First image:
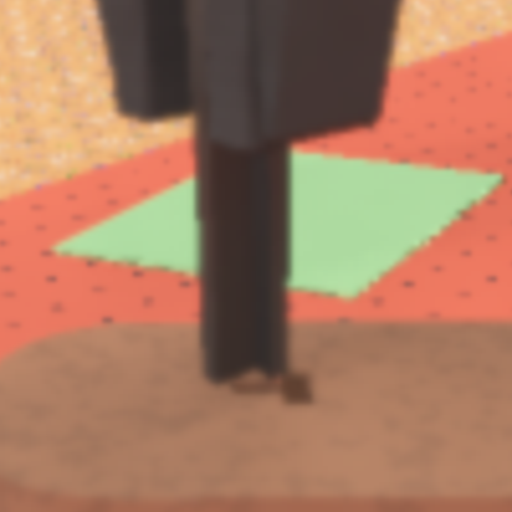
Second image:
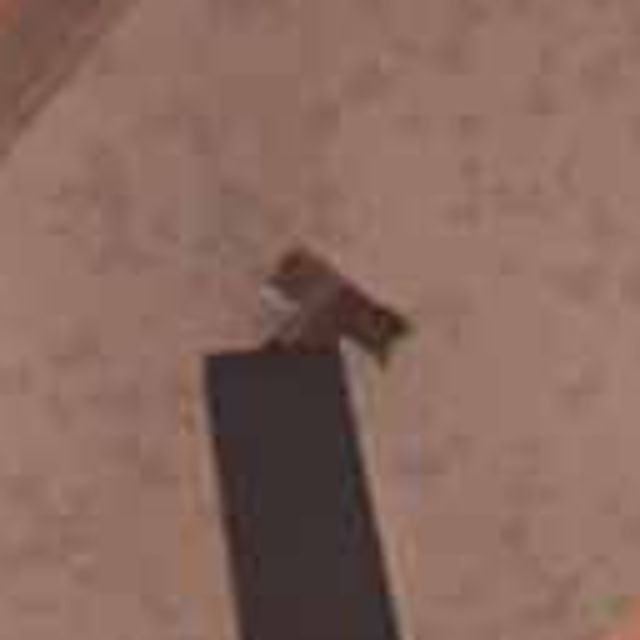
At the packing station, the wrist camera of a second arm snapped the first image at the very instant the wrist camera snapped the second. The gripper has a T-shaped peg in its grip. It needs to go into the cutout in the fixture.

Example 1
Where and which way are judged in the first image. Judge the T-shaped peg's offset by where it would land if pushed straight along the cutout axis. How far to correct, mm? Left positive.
-3.7 mm
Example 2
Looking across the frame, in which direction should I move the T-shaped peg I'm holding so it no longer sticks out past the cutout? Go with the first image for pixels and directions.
To the right.
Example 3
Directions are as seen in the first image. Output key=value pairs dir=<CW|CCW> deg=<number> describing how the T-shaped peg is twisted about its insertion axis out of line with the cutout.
dir=CCW deg=37
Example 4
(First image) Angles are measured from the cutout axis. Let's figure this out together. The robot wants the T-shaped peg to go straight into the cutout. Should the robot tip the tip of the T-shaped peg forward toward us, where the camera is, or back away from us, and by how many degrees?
Forward toward us, 10 degrees.
